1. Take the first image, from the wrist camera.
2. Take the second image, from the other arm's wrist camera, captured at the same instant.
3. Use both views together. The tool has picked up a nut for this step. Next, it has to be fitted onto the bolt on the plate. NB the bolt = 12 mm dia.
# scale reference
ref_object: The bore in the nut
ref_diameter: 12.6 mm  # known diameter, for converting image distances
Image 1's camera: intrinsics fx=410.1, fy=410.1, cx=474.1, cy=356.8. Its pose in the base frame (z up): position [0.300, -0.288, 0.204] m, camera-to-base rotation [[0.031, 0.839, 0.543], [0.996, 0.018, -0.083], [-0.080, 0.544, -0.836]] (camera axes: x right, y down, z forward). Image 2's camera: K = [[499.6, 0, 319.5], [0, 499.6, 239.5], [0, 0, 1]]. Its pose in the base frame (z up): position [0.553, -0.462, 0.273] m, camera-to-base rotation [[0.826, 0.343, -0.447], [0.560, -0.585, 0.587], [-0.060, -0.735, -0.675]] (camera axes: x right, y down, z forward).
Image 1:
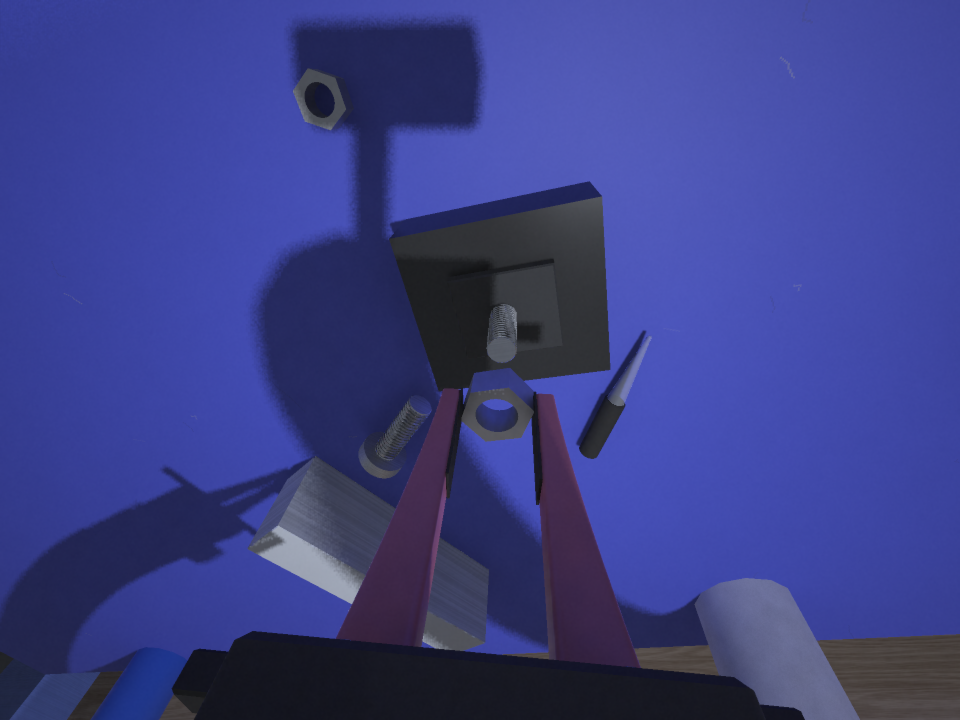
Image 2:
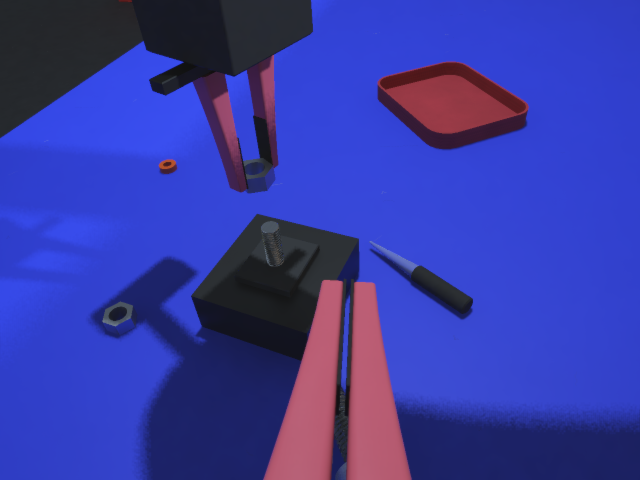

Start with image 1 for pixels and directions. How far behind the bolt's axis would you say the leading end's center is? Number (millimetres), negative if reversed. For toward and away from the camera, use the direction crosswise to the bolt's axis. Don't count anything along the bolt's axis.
-4.2

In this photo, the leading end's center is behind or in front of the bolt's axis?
in front

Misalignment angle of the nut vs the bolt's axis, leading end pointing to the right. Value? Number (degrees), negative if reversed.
+1

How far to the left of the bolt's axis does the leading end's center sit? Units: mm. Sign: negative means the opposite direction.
+0.4

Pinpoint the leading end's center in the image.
x=498, y=394

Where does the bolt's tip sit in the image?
x=501, y=350

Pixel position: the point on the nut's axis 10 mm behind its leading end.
x=496, y=415

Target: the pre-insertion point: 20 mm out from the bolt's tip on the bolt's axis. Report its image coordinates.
x=500, y=381

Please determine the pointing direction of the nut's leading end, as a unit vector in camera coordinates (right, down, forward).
[0.10, -0.54, 0.84]

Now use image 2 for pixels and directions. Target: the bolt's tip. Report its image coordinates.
x=269, y=226

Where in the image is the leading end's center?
x=257, y=182

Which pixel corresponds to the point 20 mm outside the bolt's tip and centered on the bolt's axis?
x=265, y=201

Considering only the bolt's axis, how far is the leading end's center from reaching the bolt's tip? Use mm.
32.7 mm

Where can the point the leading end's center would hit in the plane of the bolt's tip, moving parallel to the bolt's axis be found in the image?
x=264, y=224

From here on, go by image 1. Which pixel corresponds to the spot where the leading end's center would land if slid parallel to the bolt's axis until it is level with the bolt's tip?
x=501, y=341
